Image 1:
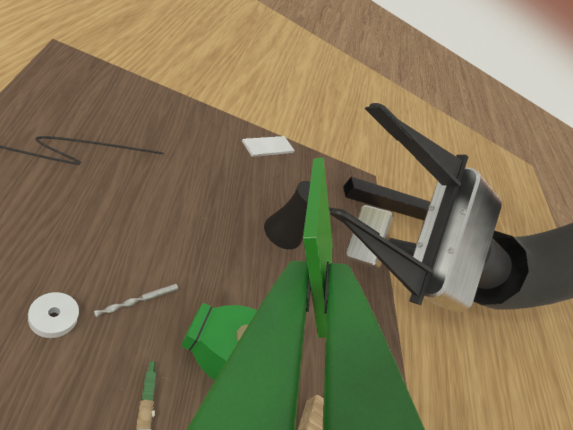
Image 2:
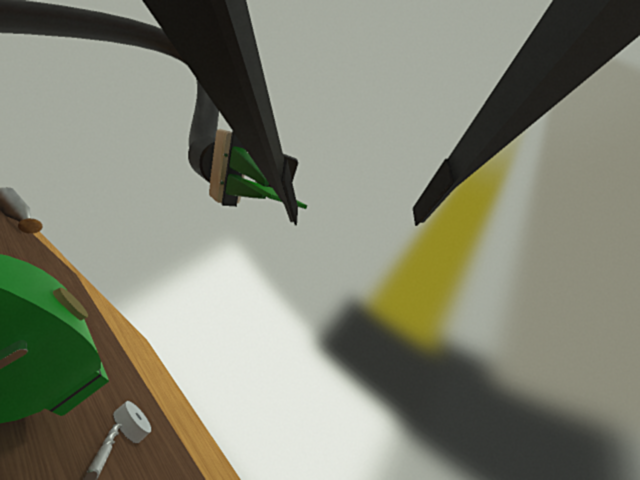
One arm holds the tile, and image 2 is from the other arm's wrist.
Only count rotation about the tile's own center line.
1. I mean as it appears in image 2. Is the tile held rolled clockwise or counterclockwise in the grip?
Clockwise
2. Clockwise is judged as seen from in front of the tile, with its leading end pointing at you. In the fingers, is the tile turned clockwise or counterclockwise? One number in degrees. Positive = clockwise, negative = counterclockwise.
+9
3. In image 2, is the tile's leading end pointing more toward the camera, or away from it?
Toward
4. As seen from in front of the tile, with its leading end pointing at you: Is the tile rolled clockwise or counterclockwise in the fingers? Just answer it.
Clockwise
